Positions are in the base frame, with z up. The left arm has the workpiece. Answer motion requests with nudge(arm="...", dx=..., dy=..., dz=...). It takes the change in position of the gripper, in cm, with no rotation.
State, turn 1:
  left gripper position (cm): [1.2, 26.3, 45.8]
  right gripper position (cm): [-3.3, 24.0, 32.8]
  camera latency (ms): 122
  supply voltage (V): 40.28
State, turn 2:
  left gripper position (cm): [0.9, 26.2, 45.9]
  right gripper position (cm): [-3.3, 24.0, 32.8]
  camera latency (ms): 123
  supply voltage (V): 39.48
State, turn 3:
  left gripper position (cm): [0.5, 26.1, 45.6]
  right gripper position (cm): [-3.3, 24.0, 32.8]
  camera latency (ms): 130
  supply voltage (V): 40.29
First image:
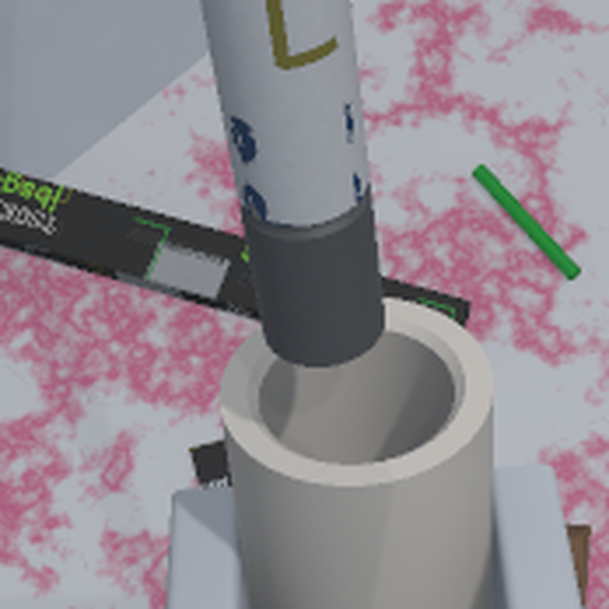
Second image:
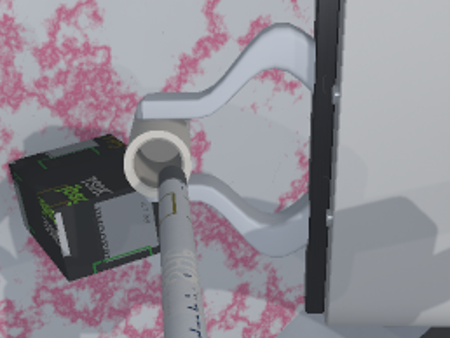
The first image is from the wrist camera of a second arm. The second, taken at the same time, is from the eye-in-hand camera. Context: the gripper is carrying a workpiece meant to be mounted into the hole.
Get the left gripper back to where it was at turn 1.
nudge(arm="left", dx=0.7, dy=0.2, dz=0.2)
